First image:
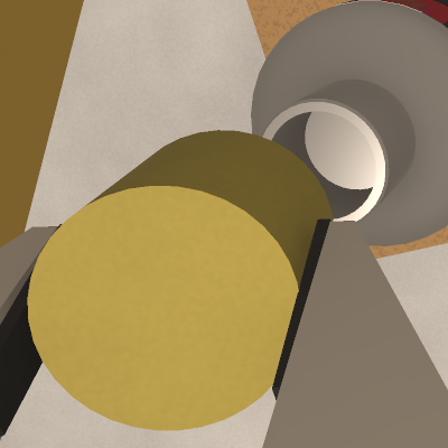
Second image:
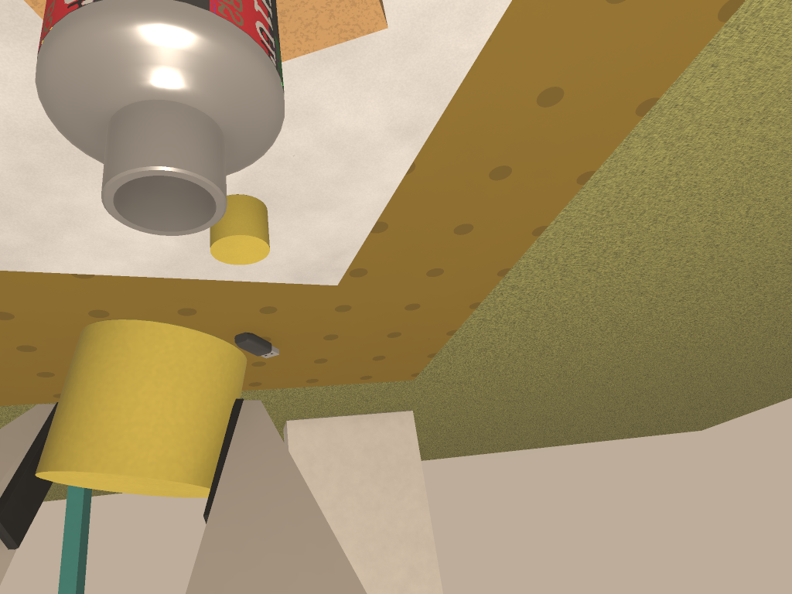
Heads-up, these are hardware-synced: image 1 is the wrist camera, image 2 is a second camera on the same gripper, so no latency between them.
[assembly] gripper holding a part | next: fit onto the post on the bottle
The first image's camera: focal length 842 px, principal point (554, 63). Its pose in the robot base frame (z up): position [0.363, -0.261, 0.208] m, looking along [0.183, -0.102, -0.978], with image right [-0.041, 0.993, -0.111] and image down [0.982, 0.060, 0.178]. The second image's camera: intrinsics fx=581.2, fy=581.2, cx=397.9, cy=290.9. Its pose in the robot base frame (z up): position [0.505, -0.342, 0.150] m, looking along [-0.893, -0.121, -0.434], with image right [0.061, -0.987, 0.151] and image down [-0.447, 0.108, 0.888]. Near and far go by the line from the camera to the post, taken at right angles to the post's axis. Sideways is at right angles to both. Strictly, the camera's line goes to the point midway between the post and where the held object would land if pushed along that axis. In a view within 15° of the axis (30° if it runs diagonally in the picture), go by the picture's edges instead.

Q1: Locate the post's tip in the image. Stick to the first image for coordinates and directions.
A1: (321, 166)

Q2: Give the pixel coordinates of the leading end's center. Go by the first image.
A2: (227, 230)

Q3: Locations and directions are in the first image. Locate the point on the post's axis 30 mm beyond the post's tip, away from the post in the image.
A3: (234, 233)

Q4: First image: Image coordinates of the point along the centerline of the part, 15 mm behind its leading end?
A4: (191, 279)

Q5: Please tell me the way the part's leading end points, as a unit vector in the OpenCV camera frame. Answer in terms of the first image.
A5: [-0.10, -0.17, 0.98]

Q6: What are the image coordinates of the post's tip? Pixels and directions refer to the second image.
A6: (166, 205)

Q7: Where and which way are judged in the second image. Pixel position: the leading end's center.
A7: (167, 349)

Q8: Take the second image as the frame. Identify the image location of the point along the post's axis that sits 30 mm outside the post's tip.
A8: (162, 347)

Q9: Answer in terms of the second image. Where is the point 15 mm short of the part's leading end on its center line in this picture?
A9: (146, 435)

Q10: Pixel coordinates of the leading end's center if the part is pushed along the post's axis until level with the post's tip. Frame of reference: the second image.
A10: (170, 206)

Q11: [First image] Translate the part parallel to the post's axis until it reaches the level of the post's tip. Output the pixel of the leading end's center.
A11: (316, 163)

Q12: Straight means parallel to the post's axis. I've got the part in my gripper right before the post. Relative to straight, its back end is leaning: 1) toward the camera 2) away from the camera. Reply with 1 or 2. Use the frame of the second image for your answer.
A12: 2

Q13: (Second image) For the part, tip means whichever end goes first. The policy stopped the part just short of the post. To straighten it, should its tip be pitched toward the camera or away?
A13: Its tip should be pitched away from the camera.

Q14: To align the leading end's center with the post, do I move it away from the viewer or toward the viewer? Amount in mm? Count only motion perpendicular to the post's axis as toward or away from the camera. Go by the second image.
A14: 0.2 mm toward

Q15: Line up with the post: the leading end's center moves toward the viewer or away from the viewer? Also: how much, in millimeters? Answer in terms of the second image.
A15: 0.2 mm toward

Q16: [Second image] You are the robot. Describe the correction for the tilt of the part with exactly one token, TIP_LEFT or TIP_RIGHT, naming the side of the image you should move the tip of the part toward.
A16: TIP_LEFT

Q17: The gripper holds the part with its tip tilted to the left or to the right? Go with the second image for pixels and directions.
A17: The tip is tilted to the right.

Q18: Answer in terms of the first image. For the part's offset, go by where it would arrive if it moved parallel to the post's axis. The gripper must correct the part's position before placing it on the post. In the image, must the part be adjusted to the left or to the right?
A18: To the right

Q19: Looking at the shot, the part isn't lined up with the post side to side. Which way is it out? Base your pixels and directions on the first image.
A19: Left
